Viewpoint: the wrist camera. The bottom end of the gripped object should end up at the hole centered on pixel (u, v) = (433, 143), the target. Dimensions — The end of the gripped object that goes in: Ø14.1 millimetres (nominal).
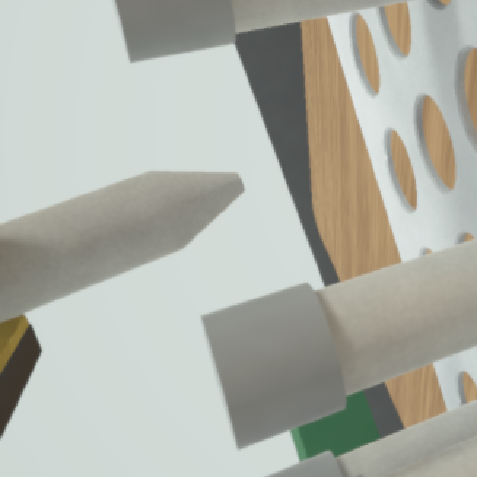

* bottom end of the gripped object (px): (240, 181)
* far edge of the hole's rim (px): (418, 147)
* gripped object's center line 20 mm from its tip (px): (119, 227)
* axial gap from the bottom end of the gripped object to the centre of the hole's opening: 32 mm
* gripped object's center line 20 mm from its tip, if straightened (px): (115, 214)
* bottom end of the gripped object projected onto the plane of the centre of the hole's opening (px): (412, 137)
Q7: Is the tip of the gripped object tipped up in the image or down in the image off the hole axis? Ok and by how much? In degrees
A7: 7 degrees up
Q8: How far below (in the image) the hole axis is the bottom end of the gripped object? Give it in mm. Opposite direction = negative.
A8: -2
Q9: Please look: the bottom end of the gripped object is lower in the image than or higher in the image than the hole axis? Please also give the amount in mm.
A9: 2 mm higher
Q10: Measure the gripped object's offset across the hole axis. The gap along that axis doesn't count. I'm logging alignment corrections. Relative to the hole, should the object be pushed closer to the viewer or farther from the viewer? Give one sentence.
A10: It should be pushed closer to the viewer.
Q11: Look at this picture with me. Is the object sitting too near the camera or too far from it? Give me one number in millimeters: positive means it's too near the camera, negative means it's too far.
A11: -11 mm
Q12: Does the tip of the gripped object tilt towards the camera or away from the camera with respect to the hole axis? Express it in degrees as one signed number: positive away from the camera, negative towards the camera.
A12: 3
